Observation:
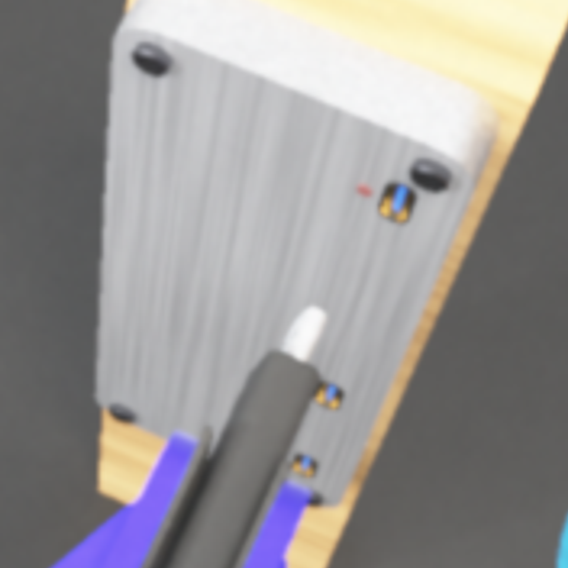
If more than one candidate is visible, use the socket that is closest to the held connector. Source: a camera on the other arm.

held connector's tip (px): [310, 321]
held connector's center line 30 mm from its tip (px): [203, 552]
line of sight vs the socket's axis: 62 degrees
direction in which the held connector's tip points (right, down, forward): [0.41, -0.81, 0.42]
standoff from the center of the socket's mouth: 24 mm
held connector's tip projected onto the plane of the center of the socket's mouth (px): [386, 155]
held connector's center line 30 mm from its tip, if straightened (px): [203, 552]
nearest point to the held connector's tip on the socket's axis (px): [324, 364]
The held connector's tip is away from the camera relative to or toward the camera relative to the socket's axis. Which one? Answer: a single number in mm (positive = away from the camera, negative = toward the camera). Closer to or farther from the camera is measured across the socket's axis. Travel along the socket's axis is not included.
-10
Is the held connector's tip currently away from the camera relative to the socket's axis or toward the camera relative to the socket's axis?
toward
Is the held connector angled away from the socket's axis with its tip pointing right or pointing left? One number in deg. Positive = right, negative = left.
0
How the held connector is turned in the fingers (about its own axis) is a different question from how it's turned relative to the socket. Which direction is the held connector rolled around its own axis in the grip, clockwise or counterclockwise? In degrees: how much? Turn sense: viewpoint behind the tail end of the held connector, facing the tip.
clockwise, 11 degrees
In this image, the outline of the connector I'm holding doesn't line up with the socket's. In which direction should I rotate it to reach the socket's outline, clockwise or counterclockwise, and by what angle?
Counterclockwise, 11°.
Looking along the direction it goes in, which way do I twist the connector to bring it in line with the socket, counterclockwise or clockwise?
Twist it 11° counterclockwise.
